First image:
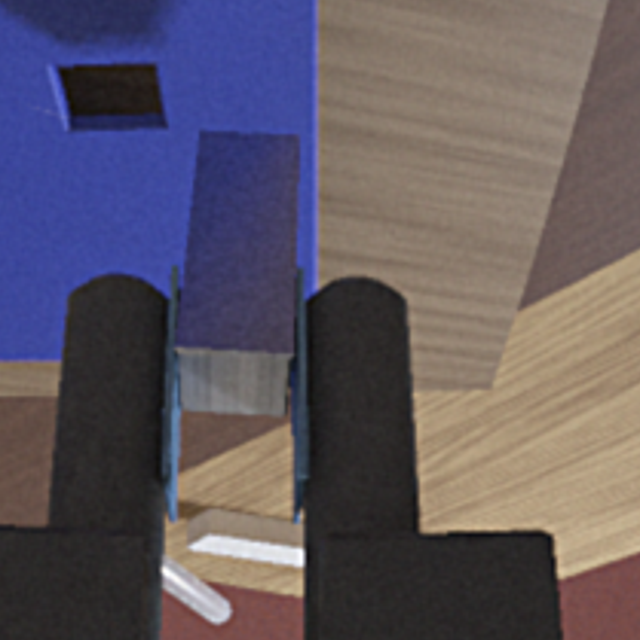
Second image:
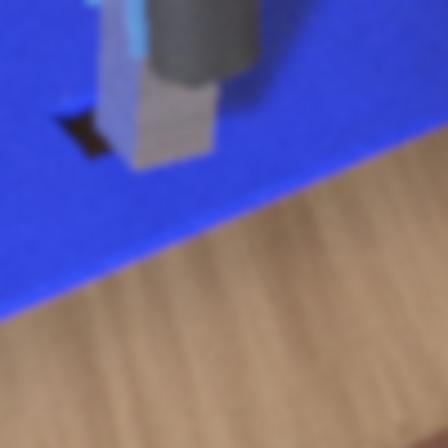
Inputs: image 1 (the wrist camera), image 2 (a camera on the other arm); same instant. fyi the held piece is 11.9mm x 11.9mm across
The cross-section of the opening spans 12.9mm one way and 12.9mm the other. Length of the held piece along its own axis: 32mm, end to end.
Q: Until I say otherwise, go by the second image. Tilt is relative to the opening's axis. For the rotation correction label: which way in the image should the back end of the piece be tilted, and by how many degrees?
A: Left, 6°

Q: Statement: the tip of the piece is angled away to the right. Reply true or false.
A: false

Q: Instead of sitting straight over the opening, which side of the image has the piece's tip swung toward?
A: Left

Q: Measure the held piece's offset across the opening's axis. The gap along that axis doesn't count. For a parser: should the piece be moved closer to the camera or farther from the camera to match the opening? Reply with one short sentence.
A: It should be moved farther from the camera.

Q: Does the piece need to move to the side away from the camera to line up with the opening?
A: Yes

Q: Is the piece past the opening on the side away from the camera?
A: No

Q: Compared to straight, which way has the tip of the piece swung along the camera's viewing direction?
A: Toward the camera

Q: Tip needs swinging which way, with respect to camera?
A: Away from the camera.

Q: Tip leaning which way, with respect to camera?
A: Toward the camera.

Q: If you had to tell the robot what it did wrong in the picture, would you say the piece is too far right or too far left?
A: I'd say it's too far right.

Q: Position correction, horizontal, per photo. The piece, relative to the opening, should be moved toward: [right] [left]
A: Left

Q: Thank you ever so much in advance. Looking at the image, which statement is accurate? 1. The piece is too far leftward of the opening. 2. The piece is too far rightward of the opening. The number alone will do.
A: 2
